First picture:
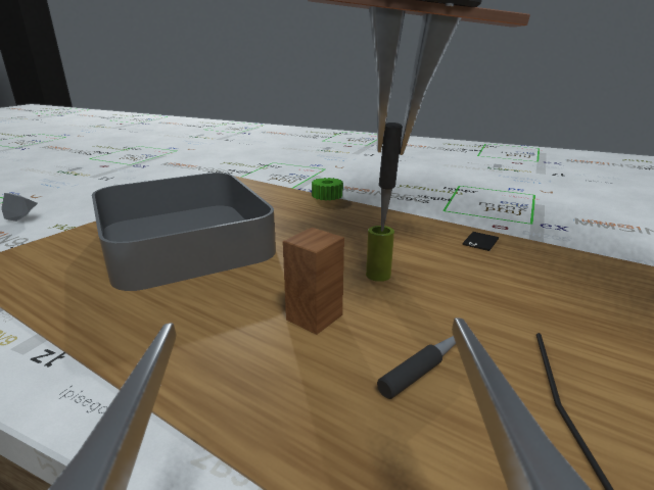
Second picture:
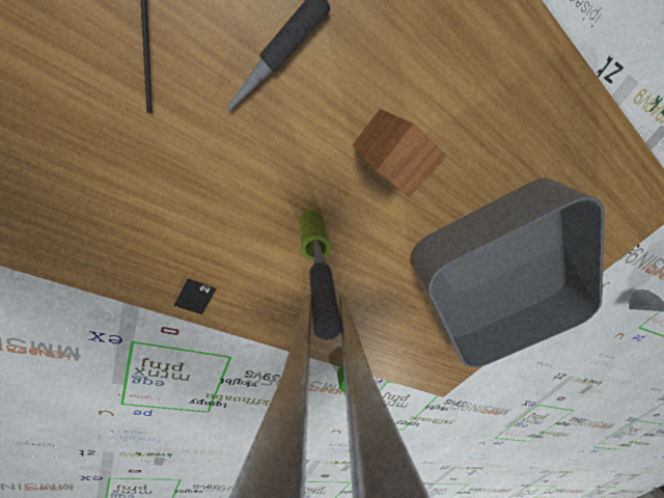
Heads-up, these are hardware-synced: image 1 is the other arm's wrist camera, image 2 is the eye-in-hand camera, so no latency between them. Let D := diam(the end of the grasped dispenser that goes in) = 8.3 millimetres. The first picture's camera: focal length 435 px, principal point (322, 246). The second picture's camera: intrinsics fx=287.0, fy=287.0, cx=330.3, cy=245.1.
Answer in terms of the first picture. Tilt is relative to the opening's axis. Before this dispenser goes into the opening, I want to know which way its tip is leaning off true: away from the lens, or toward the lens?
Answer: Away from the lens
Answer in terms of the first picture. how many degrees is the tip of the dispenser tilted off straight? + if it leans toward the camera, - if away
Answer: -3°
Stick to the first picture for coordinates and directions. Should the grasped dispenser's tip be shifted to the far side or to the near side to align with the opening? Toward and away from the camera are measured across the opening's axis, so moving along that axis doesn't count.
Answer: Far side
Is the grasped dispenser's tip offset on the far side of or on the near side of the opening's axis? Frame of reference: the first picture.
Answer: Near side
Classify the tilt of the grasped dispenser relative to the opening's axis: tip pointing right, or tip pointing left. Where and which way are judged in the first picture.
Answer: Left
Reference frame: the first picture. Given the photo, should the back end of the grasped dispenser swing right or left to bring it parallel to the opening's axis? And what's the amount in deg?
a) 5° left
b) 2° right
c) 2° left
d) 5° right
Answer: c
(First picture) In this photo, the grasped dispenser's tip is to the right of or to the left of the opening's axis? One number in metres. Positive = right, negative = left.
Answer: 0.0008
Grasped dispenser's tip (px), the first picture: (382, 230)
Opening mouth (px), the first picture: (381, 230)
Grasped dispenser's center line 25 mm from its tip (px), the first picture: (385, 198)
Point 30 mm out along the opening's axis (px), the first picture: (383, 191)
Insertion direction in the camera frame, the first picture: [0.00, 0.90, 0.43]
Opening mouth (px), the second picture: (315, 248)
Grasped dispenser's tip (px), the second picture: (316, 240)
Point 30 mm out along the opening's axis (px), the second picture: (320, 277)
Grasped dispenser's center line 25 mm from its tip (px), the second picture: (319, 261)
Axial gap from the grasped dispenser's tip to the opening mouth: 0.0030 m
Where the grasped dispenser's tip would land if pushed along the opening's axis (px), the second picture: (316, 238)
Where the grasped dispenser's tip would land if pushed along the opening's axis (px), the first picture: (381, 234)
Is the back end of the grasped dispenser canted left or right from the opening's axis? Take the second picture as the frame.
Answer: Left
